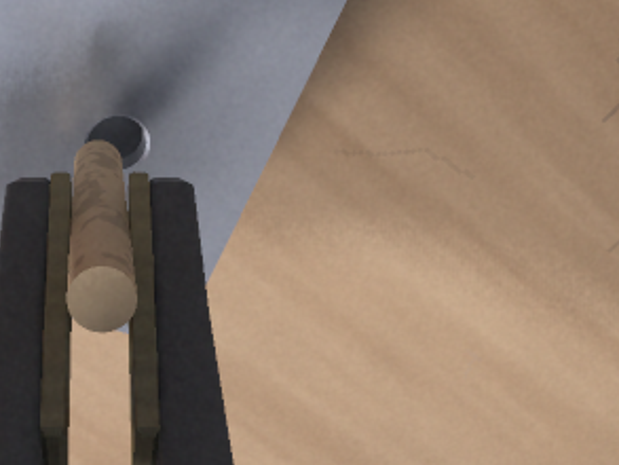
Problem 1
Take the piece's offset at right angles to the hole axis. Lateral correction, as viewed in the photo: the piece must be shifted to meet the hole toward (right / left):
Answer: Right
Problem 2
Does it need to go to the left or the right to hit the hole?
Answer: right
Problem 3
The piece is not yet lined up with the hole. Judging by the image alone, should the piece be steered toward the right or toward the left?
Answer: Toward the right
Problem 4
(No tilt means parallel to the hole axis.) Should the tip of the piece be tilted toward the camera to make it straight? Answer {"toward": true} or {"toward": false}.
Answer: {"toward": true}
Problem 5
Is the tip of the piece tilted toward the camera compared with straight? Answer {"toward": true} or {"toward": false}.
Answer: {"toward": false}
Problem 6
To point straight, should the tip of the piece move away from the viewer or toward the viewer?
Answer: toward
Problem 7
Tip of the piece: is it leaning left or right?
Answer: Right.
